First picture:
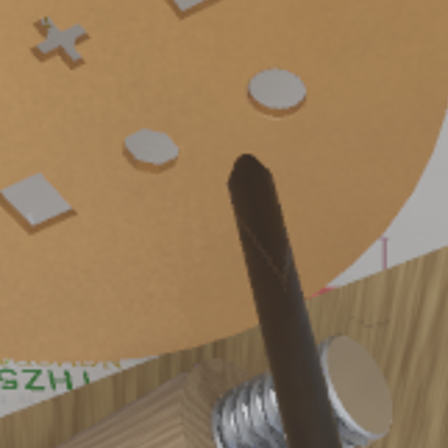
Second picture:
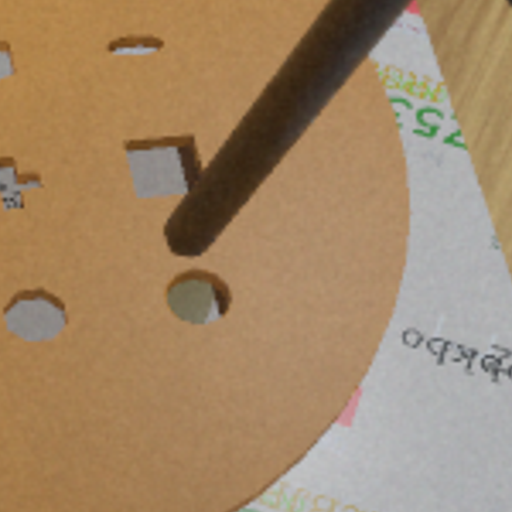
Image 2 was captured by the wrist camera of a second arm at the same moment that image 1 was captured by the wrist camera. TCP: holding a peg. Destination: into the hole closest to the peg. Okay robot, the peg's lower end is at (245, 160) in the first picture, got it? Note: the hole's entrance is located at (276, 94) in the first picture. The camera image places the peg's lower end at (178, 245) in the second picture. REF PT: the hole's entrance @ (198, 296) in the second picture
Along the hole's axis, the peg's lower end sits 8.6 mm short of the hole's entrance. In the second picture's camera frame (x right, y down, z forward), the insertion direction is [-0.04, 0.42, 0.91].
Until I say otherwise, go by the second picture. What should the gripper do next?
Tilt the peg's rear end 13° to the left and 10° away from the viewer, pivoting on its leading end. Move the peg 2.8 mm to the right and 1.3 mm away from the viewer. Then push it straight in.
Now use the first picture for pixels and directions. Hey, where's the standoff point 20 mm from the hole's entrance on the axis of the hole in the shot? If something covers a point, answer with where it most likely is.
(261, 227)
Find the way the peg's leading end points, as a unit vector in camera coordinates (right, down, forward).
[-0.21, -0.77, 0.61]
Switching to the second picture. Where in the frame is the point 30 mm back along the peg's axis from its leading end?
(306, 82)
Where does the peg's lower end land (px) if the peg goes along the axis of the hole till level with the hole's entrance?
(167, 301)
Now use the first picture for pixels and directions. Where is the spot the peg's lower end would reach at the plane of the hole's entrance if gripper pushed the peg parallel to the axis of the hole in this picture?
(252, 107)
